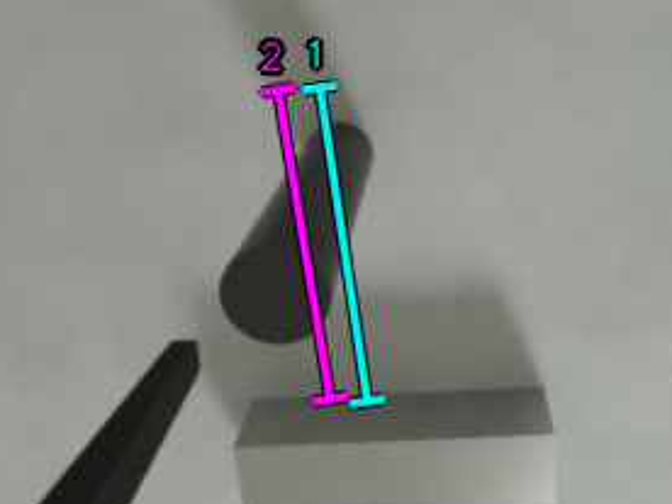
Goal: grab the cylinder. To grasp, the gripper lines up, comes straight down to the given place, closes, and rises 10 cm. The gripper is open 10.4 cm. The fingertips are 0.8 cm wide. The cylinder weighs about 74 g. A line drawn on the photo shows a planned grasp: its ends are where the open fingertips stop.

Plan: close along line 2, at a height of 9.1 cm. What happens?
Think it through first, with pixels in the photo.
Open fingertips: (278, 90) and (330, 398)
Way in: clear.
The fingers overlap it by 2.4 cm from their tips.
Width at the pads: 3.0 cm
Once gripped, the pads press on it head-on.
Weight: about 74 g
Center of mass: (314, 208), 0.4 cm horizontally from the middle of where it's gripped
The pads can hold that.
Answer: It's held firmly, and lifts cleanly.
